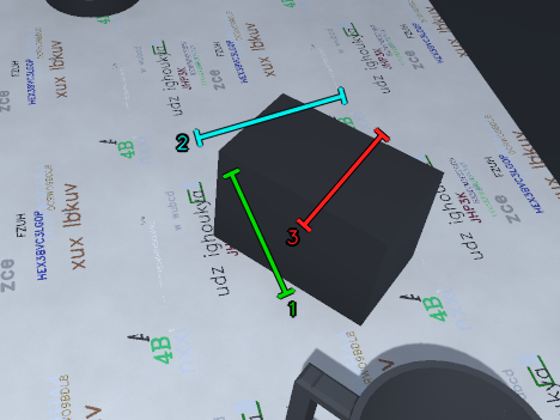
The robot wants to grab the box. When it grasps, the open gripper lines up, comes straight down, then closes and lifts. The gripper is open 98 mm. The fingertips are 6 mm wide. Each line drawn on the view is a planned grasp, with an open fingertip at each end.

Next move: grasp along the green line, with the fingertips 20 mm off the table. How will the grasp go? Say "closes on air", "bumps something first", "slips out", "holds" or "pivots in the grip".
slips out
